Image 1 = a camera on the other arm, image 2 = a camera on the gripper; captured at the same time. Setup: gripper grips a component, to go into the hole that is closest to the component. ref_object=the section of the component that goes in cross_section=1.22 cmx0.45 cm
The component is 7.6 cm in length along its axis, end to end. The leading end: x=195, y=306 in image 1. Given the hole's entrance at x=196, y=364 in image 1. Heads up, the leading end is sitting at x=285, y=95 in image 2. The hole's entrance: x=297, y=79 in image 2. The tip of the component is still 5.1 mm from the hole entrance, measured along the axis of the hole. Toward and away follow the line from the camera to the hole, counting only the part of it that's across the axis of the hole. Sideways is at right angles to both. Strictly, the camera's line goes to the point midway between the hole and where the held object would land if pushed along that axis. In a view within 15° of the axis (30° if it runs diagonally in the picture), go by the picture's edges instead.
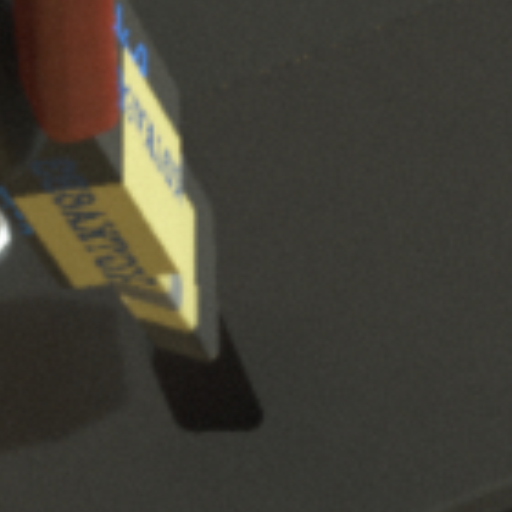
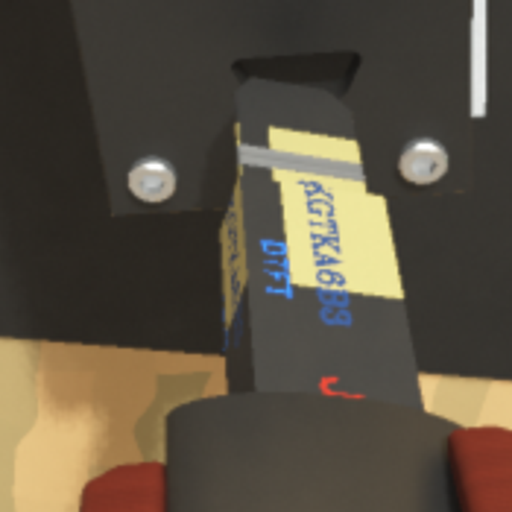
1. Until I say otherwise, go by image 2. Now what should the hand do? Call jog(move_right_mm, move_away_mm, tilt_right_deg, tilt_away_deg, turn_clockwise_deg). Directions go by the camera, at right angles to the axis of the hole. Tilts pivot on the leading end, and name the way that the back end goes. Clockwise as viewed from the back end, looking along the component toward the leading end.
jog(1.3, 1.3, -4, -6, -20)
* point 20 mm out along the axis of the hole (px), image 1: x=138, y=210
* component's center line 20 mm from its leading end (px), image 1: x=110, y=172
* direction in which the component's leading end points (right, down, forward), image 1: [0.12, 0.41, 0.91]
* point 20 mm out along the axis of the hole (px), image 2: x=300, y=194
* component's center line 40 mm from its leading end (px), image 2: x=324, y=416
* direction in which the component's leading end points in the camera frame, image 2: [-0.07, -0.66, 0.75]
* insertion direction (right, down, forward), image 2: [0.00, -0.58, 0.81]
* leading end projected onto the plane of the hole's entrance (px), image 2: x=285, y=68
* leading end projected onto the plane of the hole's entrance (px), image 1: x=209, y=344
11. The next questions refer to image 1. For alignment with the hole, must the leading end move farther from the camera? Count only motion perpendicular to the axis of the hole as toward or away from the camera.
no
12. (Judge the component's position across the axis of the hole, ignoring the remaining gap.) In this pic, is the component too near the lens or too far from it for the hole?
Too far
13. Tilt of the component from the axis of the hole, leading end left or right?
right
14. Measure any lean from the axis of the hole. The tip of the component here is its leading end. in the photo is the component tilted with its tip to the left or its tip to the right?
right
